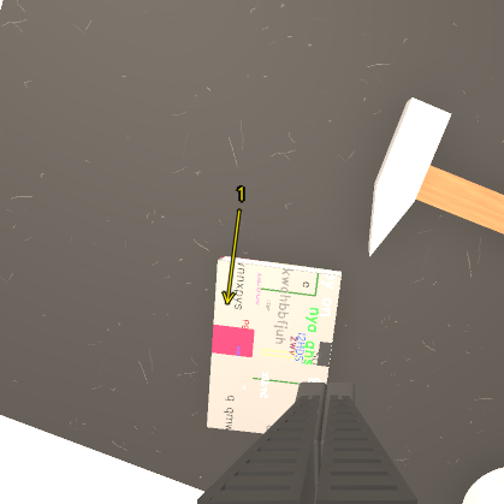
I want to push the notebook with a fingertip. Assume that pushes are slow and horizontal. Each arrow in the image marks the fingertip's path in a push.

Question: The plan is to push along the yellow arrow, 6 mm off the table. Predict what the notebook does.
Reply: It slides, and turns counterclockwise by about 15° (seen from above).
